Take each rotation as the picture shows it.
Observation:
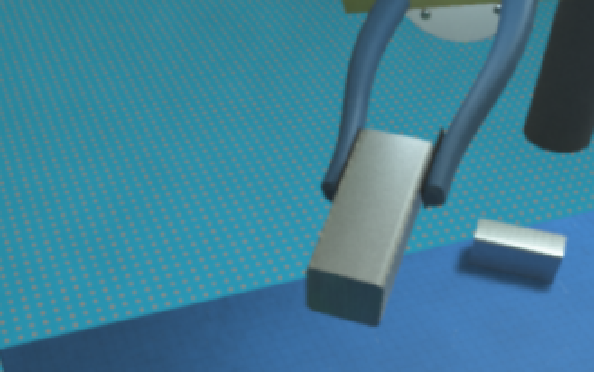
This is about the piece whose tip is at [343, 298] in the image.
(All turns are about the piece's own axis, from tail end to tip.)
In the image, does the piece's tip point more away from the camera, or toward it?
Toward

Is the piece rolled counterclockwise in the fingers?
No
